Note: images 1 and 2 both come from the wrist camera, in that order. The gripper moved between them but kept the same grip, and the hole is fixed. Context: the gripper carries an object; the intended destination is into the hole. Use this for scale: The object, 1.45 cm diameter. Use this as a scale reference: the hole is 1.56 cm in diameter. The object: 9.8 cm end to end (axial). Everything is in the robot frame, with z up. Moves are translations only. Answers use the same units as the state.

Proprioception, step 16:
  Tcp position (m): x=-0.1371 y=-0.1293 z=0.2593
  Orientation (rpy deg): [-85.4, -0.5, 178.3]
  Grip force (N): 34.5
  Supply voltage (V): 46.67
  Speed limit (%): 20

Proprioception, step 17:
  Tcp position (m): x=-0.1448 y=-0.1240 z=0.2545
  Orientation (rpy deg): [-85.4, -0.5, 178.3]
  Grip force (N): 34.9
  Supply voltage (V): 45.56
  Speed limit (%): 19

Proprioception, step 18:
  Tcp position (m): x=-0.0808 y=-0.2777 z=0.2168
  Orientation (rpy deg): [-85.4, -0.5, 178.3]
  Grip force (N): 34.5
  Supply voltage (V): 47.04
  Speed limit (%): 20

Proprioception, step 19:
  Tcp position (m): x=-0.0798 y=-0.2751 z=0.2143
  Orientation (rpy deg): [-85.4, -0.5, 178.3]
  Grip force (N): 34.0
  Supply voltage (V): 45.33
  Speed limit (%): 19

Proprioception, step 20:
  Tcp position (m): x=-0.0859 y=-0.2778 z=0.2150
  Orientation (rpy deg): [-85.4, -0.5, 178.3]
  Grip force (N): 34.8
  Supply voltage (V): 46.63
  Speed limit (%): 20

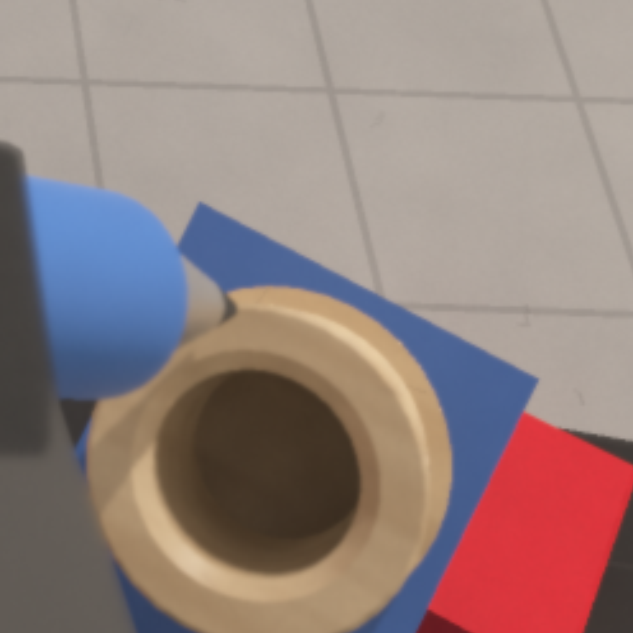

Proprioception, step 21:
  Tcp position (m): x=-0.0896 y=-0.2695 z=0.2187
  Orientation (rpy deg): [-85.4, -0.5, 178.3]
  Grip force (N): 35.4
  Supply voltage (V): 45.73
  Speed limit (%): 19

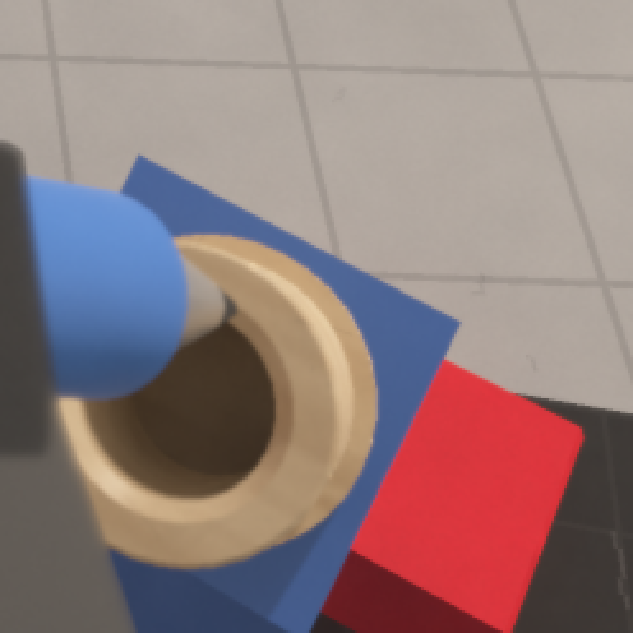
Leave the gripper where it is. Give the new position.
x=-0.0896 y=-0.2695 z=0.2187
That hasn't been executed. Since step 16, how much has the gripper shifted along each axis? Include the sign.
x=0.0475 y=-0.1402 z=-0.0406
